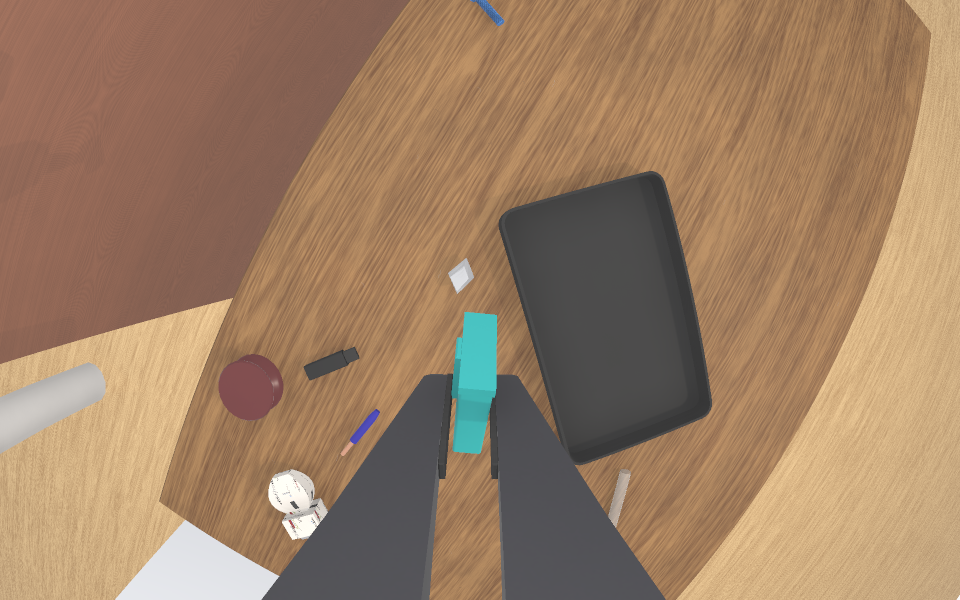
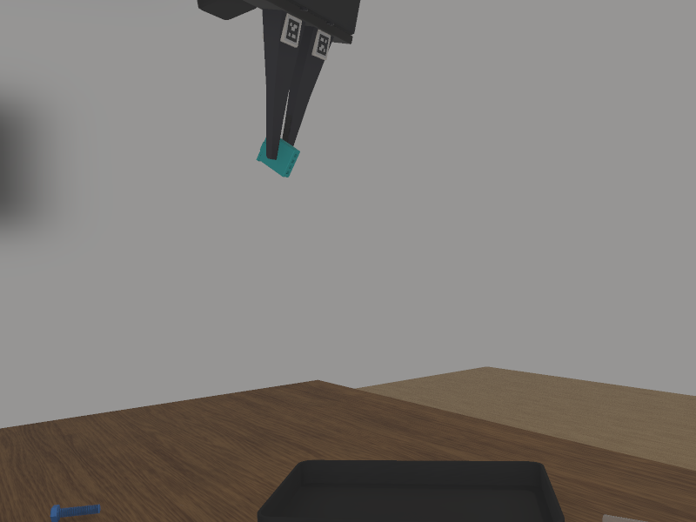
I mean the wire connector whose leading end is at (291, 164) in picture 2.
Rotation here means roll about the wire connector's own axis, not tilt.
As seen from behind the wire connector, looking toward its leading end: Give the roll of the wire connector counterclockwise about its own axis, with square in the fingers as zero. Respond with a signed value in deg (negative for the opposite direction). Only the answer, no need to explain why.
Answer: -2
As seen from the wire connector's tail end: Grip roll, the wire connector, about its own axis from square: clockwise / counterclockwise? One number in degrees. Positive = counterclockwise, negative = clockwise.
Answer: -2
